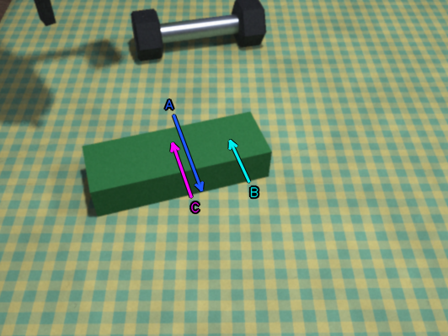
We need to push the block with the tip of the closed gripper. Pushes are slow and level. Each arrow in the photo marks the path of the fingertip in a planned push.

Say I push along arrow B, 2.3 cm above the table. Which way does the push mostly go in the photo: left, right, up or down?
up

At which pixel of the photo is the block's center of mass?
(177, 161)

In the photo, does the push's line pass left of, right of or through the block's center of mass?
Right of it

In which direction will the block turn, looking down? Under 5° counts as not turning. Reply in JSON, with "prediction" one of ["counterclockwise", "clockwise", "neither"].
{"prediction": "counterclockwise"}
